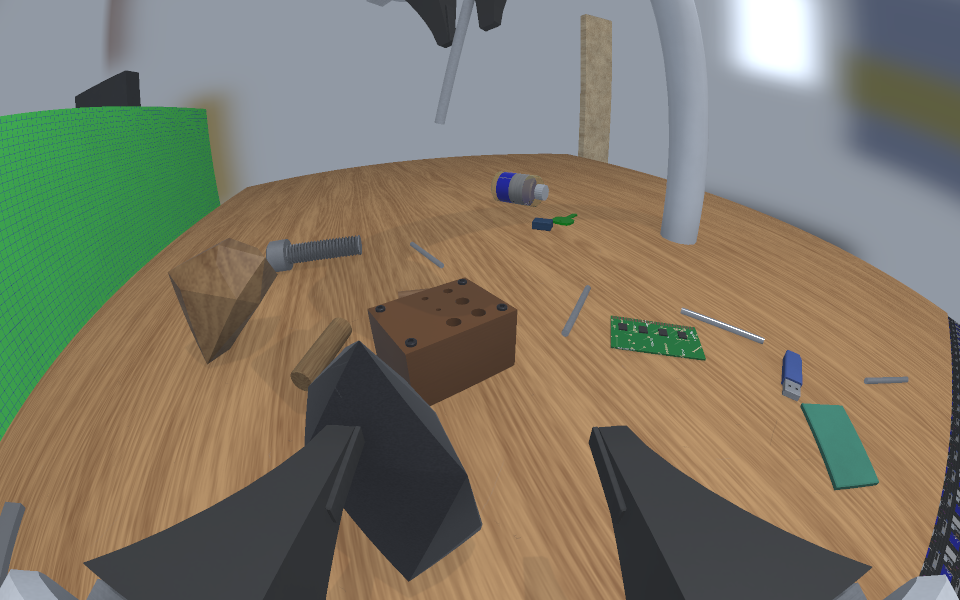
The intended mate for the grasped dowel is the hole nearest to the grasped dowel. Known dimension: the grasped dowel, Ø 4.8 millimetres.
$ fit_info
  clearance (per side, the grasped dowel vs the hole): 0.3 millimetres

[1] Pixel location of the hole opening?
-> (447, 290)
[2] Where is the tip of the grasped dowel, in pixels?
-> (439, 123)
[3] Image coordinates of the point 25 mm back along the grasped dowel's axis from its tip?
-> (450, 72)
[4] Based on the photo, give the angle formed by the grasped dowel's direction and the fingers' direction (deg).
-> 32
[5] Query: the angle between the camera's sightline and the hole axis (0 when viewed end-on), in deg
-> 63
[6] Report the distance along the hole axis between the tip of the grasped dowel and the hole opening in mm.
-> 89 mm
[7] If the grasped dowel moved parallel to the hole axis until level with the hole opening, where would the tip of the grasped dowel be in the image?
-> (447, 291)
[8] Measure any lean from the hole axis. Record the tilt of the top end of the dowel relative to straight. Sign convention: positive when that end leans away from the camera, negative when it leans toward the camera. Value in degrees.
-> -11°
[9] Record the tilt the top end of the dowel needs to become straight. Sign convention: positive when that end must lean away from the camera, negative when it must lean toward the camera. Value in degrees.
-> 11°
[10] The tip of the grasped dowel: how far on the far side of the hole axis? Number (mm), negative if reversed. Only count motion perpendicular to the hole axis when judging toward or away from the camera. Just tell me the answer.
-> 0
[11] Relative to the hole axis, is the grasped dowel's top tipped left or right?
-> Right
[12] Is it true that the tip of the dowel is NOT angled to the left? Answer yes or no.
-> no
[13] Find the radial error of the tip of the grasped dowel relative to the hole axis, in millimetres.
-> 0
